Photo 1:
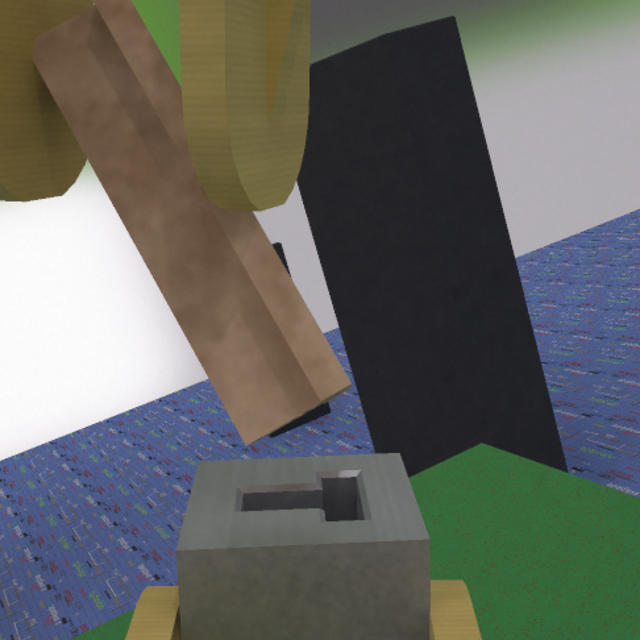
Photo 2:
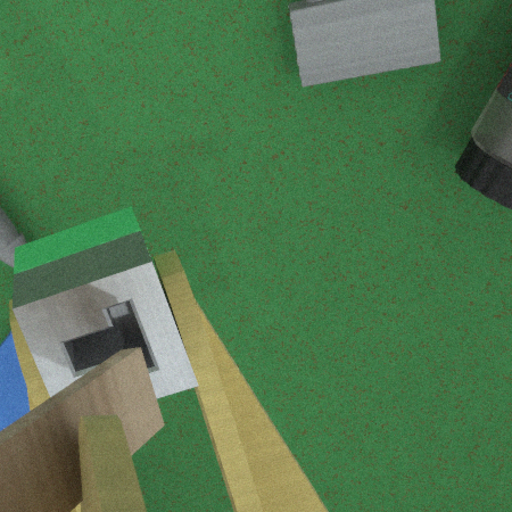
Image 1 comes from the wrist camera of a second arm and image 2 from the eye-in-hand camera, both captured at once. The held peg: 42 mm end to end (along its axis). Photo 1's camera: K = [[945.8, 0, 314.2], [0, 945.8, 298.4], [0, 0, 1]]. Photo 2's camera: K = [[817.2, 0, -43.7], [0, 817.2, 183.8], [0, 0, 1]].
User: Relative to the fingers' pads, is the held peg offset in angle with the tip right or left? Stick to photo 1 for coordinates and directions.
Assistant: Right
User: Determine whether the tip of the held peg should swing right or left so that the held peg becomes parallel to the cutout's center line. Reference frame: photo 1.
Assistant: Left
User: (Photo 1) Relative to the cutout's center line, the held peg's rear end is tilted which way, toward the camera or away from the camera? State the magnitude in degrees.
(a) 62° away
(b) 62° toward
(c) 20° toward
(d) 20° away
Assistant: d
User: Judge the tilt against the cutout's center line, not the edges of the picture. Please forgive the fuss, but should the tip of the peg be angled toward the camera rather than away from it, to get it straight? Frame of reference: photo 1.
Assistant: No
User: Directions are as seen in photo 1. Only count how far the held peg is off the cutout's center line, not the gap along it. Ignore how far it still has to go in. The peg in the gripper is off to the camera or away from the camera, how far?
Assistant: To the camera, 1.9 mm.
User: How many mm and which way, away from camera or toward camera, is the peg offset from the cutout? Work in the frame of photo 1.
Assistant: 1.9 mm toward the camera.
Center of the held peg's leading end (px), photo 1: (300, 415)
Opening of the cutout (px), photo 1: (301, 495)
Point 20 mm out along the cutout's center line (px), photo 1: (293, 281)
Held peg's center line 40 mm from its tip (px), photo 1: (90, 42)
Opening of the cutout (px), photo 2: (105, 347)
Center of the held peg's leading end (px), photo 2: (117, 389)
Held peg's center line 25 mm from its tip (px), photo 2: (15, 467)
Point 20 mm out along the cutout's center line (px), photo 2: (121, 429)
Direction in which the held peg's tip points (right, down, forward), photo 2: [0.61, -0.14, 0.78]
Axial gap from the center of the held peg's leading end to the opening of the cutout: 8.3 mm
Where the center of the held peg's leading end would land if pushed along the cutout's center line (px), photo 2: (111, 358)
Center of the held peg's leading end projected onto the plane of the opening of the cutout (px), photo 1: (303, 504)
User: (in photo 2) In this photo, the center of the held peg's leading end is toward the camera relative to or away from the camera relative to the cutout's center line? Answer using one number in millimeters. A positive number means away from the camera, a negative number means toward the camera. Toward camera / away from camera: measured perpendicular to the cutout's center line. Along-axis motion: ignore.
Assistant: 1.9
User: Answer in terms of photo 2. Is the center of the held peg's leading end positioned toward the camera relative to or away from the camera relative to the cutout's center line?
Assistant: Away
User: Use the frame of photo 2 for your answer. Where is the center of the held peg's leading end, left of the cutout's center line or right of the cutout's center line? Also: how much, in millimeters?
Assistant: Right, 0.5 mm
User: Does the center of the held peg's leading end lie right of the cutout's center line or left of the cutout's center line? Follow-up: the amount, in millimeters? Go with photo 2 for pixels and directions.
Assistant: Right, 0.5 mm
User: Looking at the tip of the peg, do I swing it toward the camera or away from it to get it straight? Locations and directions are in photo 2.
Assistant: Toward
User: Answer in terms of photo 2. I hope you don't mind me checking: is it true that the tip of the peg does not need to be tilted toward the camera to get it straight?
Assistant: No
